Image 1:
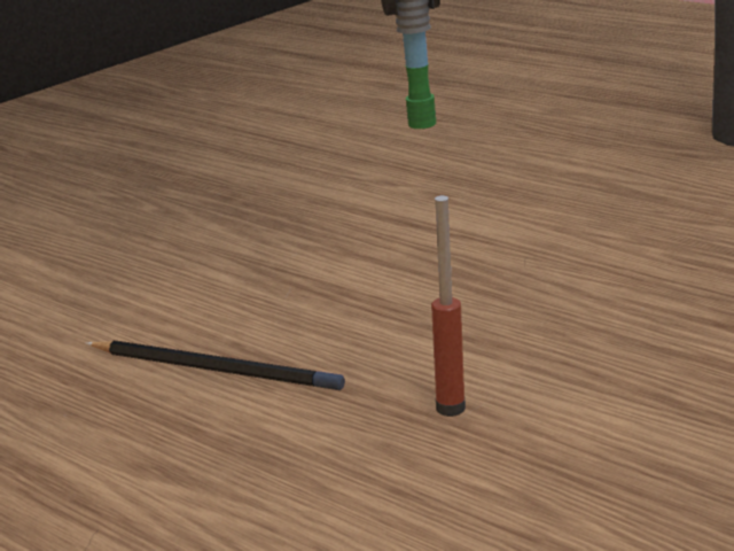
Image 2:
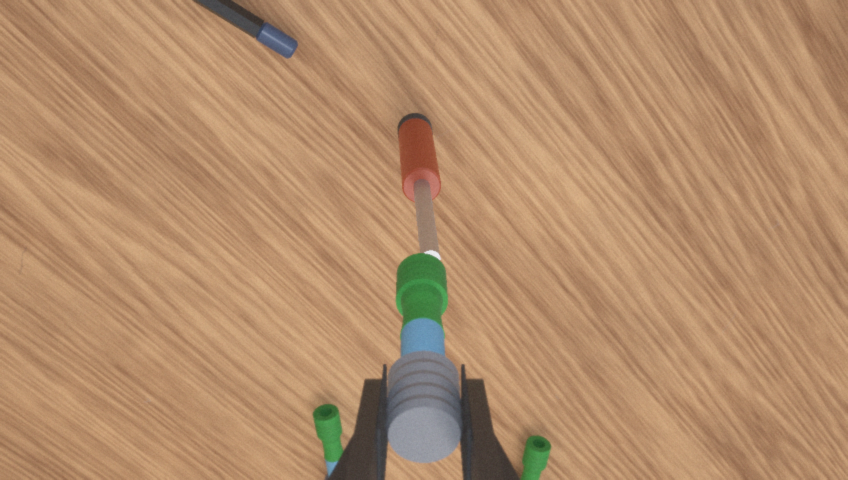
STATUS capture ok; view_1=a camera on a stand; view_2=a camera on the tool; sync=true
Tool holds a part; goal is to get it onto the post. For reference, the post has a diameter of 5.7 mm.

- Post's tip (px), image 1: (441, 198)
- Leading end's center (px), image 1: (422, 124)
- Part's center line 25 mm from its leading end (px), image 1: (417, 68)
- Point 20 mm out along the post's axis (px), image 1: (439, 154)
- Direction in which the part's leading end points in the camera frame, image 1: [0.10, 0.90, 0.43]
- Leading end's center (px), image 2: (421, 274)
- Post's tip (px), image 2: (430, 259)
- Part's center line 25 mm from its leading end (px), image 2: (422, 331)
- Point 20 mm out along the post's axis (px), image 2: (435, 296)
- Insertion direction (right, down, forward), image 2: [-0.05, -0.47, 0.88]
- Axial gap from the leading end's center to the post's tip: 30 mm
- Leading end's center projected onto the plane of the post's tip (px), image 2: (416, 219)
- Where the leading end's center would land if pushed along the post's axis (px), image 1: (425, 189)
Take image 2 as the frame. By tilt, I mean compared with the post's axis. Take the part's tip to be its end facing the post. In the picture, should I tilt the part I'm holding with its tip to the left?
Yes
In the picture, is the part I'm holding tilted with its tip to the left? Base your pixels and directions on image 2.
No
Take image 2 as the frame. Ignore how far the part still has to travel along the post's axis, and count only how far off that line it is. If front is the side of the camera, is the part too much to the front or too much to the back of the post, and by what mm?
Too much to the front, 13 mm.
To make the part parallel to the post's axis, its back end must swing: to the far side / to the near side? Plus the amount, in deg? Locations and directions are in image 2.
0 deg
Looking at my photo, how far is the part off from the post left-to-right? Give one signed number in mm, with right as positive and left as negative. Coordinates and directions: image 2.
-3 mm
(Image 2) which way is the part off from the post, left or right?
left
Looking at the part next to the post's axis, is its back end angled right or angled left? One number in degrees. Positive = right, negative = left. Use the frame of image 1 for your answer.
-2
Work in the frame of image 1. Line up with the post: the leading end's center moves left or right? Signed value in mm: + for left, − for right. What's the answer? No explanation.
-7
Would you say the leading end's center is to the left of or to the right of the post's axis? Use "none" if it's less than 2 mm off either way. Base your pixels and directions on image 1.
Left
